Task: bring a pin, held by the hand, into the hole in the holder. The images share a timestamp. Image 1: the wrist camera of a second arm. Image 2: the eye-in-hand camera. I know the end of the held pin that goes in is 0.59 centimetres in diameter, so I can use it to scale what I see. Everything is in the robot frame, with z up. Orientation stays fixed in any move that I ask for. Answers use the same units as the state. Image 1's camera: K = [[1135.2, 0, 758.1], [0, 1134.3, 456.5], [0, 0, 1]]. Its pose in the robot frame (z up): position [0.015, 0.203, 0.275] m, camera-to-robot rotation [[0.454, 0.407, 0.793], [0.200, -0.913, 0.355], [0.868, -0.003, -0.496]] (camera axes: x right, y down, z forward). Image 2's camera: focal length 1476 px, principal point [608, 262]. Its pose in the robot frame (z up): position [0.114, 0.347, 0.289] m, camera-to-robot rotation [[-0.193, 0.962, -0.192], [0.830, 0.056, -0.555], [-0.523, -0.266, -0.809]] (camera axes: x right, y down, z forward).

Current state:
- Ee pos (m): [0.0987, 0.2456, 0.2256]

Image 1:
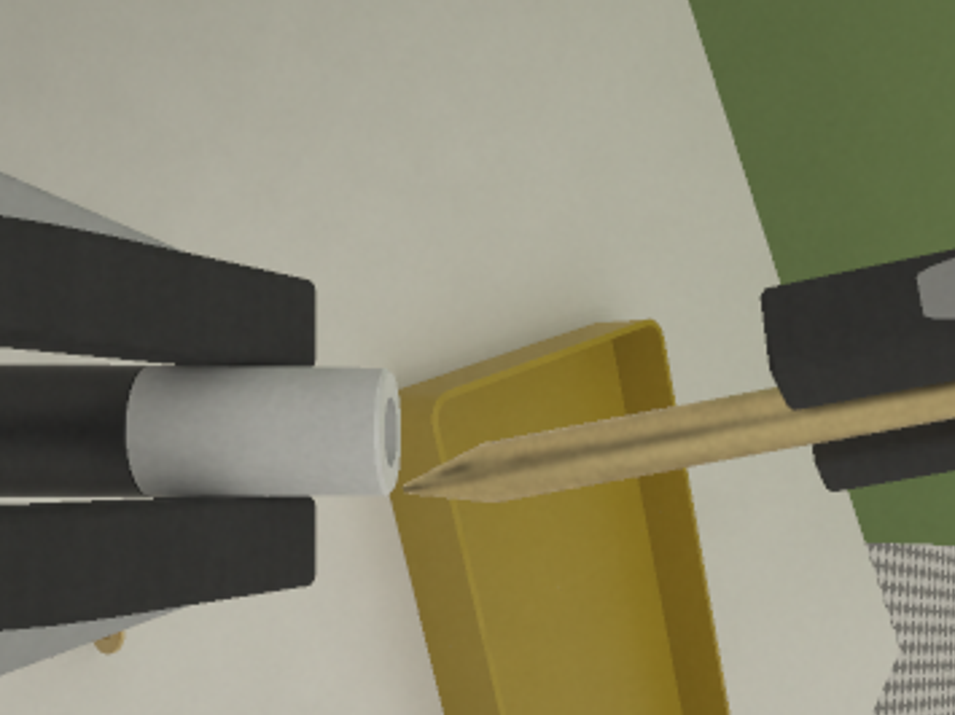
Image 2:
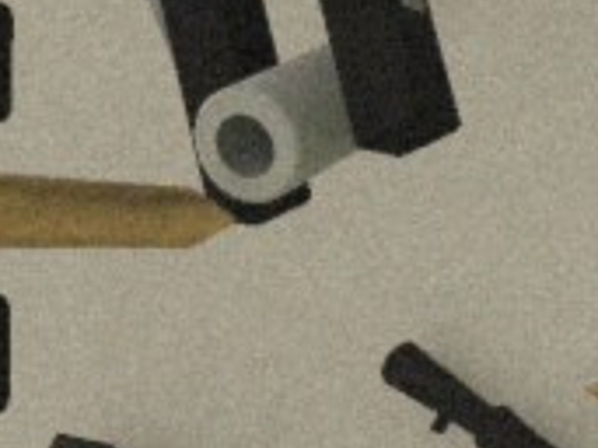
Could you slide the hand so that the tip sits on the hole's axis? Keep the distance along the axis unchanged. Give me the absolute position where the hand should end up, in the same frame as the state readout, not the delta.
[0.0923, 0.2487, 0.2292]
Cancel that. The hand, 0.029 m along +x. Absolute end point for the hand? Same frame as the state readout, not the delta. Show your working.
Now at [0.0987, 0.2456, 0.2256]
Move by [0.0290, 0.0000, 0.0000]
x: 0.0987 + 0.0290 = 0.1277
y: 0.2456 + 0.0000 = 0.2456
z: 0.2256 + 0.0000 = 0.2256
Answer: [0.1277, 0.2456, 0.2256]
